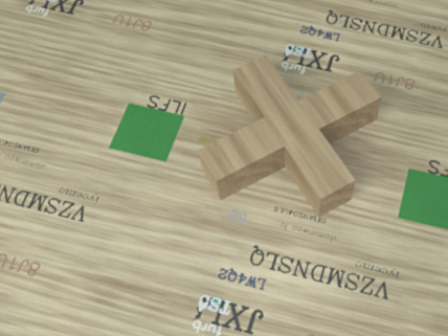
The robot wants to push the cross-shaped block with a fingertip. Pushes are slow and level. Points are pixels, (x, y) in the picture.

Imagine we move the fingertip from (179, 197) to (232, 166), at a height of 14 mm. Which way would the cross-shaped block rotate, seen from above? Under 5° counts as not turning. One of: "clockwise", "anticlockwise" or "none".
none
